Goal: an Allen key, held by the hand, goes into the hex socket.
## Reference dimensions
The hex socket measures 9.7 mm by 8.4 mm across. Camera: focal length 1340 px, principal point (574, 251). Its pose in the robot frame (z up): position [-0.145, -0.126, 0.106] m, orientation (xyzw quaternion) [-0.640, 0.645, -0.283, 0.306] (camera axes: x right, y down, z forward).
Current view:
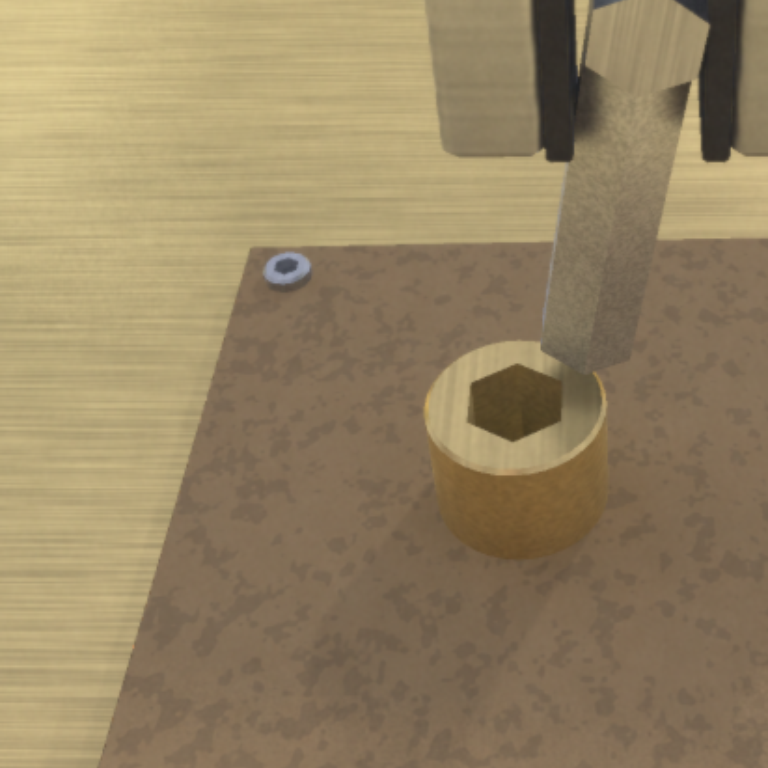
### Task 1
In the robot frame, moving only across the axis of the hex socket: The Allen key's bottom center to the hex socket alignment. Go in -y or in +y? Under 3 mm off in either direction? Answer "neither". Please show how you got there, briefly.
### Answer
Move right ≈ -6.7 mm, along [0.07, -1.00, 0.00]
Move away from the camera ≈ -4.6 mm, along [1.00, 0.07, 0.00]
y: -6.7 × -1.0 + -4.6 × 0.07 = 6.4 mm
Answer: +y
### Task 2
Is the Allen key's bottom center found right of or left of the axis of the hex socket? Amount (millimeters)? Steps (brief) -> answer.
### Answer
Bottom at (585, 340), hex socket at (515, 401)
Gap along the axis ≈ 2.6 mm
Pushed straight in, it lands at (585, 360)
Its miss has a component of 73.2 px right
Scale that way ≈ 10.89 px/mm
Offset = 73.2 / 10.89 = 6.7 mm
Answer: 6.7 mm right
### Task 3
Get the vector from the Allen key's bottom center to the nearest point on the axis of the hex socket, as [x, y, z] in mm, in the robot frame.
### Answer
[-5.1, 6.4, 0.0]
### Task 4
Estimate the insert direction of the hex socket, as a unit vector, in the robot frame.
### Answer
[0.00, 0.00, -1.00]
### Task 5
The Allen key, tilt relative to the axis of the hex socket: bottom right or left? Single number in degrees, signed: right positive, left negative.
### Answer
-8
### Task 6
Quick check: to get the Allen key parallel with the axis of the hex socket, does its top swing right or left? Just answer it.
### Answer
left
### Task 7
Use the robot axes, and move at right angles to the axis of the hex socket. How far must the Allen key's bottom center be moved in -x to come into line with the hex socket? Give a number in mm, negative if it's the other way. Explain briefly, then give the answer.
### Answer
Move right ≈ -6.7 mm, along [0.07, -1.00, 0.00]
Move away from the camera ≈ -4.6 mm, along [1.00, 0.07, 0.00]
x: -6.7 × 0.07 + -4.6 × 1.0 = -5.1 mm
Answer: 5.1
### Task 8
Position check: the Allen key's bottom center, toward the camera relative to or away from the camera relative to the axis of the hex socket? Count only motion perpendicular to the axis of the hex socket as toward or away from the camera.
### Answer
away
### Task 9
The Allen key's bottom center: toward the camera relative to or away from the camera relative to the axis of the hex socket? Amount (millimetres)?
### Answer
4.6 mm away
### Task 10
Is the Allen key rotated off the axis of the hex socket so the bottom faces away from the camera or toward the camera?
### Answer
away
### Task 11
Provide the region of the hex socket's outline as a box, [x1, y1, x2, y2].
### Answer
[467, 365, 562, 440]
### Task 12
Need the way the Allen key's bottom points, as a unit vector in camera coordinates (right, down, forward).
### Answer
[-0.12, 0.71, 0.69]
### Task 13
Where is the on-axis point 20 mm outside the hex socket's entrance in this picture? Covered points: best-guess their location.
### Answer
(499, 232)
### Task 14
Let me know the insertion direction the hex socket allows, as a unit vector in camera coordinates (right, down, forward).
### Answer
[0.03, 0.76, 0.65]
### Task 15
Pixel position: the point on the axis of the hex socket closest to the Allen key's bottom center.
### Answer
(513, 381)
